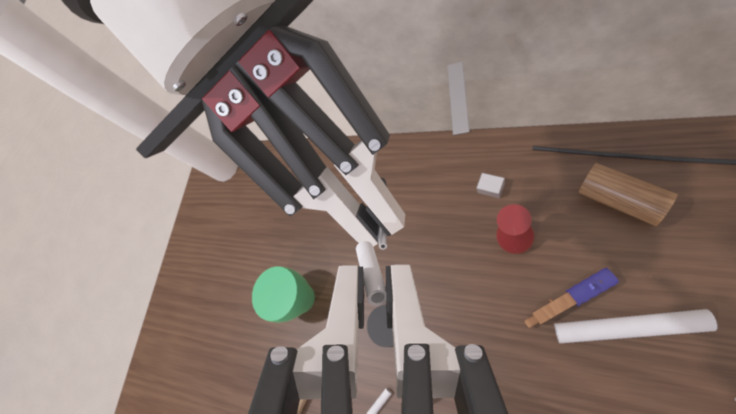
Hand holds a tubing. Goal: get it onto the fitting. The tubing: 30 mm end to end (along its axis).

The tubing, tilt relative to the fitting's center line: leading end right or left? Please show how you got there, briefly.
Leading end at (364, 247)
20 mm back along its center line: (372, 279)
If it were straight, that would be at (364, 283)
The difference has a component of 9.0 px right
At about 2.73 px/mm, that's 9.0 / 2.73 = 3.3 mm
Its tail end leans asin(3.3 / 20) = 9° that way, so its leading end points left
=> left

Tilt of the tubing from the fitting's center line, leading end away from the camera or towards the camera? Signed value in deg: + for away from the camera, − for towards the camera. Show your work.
Leading end at (364, 247)
20 mm back along its center line: (372, 279)
If it were straight, that would be at (364, 283)
The difference has a component of 3.3 px towards the camera
At about 1.95 px/mm, that's 3.3 / 1.95 = 1.7 mm
Its tail end leans asin(1.7 / 20) = 5° that way, so its leading end points away from the camera
=> 5

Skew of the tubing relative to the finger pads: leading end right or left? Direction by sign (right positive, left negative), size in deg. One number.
-9

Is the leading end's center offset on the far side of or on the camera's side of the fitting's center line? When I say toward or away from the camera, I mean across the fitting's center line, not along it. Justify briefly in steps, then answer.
Leading end at (364, 247), fitting at (383, 246)
Gap along the axis ≈ 6.2 mm
Pushed straight on, it lands at (364, 238)
Its miss has a component of 8.3 px towards the camera
Scale that way ≈ 1.8 px/mm
Offset = 8.3 / 1.8 = 4.6 mm
=> camera's side
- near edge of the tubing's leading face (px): (364, 240)
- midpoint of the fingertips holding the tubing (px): (374, 279)
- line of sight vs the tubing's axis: 36 degrees
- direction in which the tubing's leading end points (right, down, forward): [-0.16, -0.48, 0.86]
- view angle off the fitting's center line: 40 degrees
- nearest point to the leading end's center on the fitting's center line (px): (383, 256)
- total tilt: 11 degrees
